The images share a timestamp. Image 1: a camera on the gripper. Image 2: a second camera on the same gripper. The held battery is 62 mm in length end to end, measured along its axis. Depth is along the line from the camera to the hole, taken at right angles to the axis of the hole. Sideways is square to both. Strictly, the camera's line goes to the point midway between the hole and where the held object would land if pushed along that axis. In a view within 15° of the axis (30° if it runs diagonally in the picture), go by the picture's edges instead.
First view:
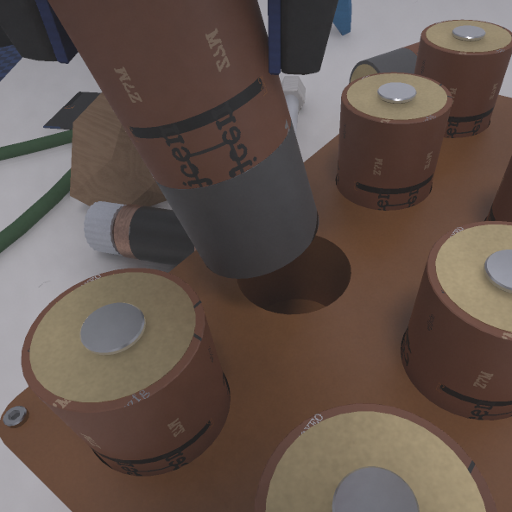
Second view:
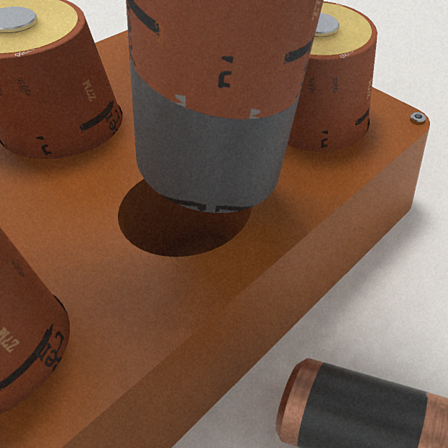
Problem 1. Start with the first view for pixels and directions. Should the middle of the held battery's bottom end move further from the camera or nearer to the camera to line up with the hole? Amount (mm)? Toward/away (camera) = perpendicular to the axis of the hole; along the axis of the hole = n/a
0.5 mm further
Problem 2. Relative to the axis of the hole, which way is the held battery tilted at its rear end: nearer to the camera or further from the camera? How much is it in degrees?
2° further
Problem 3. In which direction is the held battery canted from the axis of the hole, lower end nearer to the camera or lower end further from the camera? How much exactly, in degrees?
2° nearer
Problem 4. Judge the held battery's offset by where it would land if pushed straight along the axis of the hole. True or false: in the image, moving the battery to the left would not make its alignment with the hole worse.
False
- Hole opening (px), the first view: (293, 270)
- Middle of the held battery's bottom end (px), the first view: (259, 234)
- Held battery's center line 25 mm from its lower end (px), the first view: (222, 148)
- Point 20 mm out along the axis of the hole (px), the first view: (291, 215)
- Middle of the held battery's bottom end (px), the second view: (211, 162)
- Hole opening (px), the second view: (186, 207)
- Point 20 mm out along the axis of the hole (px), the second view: (168, 146)
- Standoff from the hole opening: 15.0 mm
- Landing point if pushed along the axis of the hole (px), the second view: (220, 206)
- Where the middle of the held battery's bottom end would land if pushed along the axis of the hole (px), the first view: (264, 274)
